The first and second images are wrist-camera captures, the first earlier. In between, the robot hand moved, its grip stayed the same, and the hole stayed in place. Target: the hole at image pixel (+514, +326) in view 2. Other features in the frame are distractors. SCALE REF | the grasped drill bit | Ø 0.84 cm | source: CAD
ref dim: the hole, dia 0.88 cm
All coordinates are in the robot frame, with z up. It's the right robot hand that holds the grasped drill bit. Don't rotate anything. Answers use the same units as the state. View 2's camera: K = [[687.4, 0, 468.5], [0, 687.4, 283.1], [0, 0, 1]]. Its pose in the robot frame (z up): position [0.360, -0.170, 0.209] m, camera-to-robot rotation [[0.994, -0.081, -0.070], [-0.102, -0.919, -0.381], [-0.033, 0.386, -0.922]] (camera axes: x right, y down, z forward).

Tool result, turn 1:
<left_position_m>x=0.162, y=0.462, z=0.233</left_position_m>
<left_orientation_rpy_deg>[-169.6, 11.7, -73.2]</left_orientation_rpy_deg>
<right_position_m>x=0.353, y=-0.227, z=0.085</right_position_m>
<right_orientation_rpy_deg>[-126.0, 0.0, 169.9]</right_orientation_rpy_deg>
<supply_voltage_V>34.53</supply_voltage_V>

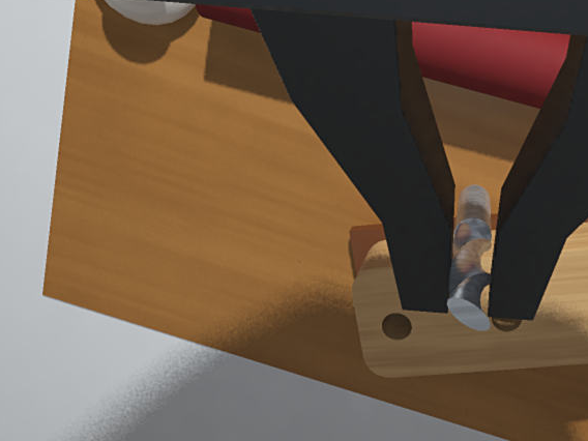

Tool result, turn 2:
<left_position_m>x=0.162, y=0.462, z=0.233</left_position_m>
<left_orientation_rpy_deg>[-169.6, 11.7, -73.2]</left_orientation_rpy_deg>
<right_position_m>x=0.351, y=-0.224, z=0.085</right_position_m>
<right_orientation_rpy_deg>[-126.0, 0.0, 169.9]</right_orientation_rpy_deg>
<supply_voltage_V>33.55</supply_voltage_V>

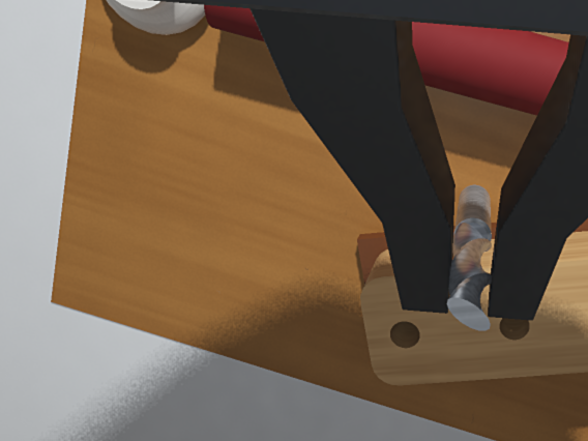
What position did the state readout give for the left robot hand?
x=0.162, y=0.462, z=0.233
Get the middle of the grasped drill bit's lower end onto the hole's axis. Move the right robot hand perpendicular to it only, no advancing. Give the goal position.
x=0.359, y=-0.263, z=0.085
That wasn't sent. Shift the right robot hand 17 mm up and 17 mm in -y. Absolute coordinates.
x=0.351, y=-0.241, z=0.102
